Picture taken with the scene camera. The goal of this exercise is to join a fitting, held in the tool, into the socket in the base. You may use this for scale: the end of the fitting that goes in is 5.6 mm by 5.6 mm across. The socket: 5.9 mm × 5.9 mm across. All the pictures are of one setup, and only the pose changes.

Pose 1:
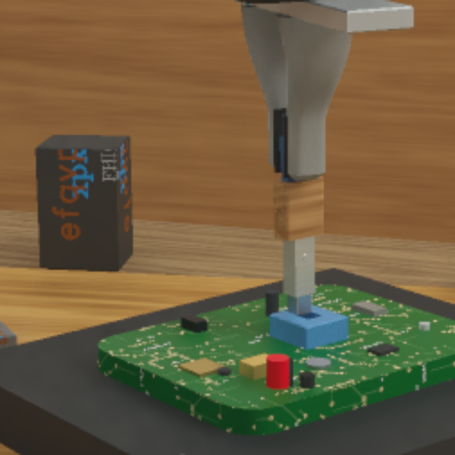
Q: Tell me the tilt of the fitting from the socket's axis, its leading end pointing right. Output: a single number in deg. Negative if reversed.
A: 0
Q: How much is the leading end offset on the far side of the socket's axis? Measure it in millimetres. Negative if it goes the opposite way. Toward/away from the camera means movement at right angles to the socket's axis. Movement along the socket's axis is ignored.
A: 3
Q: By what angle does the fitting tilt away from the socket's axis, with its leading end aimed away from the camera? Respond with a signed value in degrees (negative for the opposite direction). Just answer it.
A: 0
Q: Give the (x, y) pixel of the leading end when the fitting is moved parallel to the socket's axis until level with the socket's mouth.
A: (299, 312)
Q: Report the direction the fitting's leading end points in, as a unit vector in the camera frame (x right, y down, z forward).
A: [0.05, 0.98, 0.21]

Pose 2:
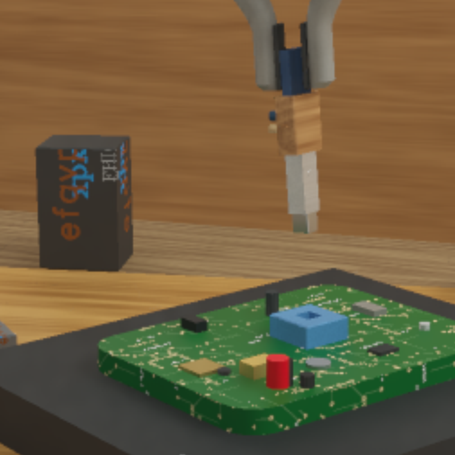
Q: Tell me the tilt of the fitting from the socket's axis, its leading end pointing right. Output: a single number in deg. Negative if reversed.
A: 3
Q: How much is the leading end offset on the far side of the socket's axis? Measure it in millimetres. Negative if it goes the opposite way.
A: 1
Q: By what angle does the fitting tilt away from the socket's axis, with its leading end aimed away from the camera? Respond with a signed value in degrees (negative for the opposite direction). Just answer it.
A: -5
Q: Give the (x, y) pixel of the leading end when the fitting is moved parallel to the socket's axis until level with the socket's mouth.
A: (305, 314)
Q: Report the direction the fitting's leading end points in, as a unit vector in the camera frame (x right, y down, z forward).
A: [0.09, 0.99, 0.11]
